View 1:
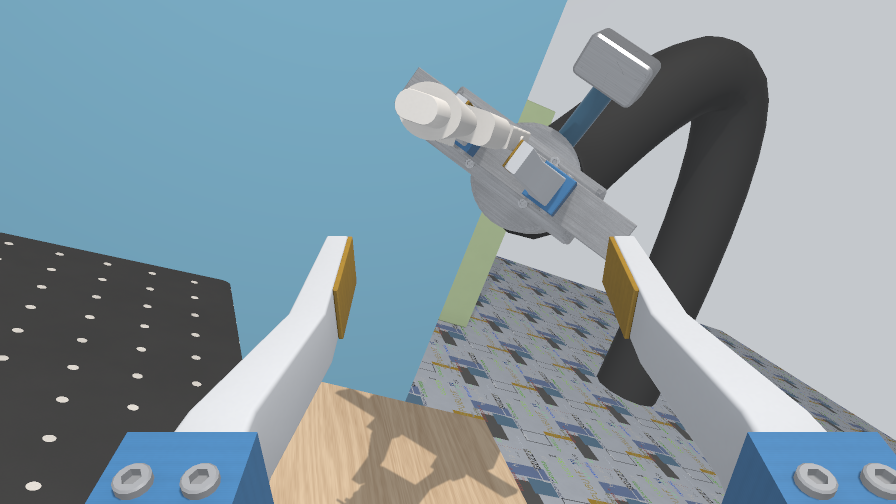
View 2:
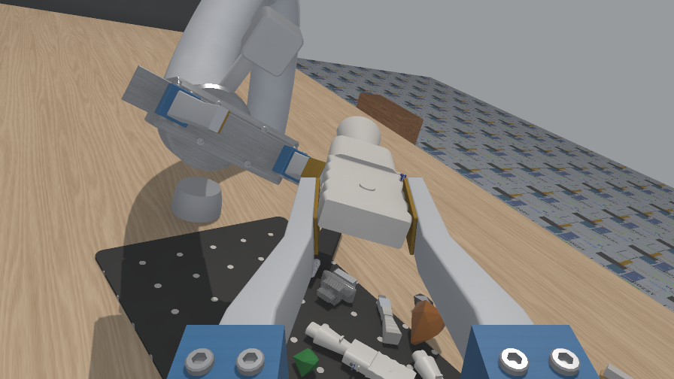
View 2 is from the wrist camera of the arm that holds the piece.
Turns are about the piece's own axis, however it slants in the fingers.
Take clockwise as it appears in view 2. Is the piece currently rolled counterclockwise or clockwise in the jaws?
Clockwise

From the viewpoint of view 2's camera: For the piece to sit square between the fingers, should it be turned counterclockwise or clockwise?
Counterclockwise

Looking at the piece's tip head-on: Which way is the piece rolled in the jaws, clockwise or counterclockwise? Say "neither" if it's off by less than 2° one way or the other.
Counterclockwise
